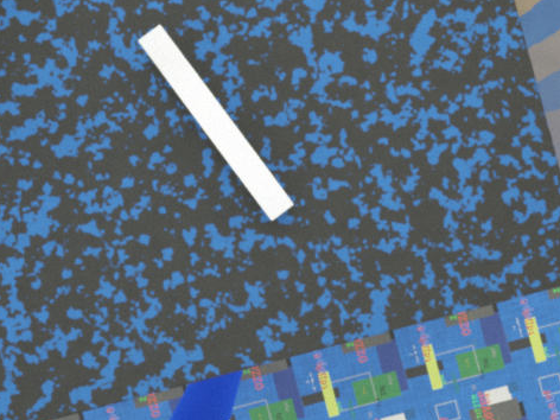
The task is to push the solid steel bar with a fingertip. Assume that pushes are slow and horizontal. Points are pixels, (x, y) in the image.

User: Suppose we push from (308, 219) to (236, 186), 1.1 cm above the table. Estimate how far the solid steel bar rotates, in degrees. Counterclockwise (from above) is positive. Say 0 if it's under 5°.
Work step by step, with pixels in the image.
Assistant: In the image, it goes mostly left.
The center of mass is at (218, 125).
The push's line passes below the center of mass.
Pushing left, below the center of mass, turns it clockwise.
Answer: -14
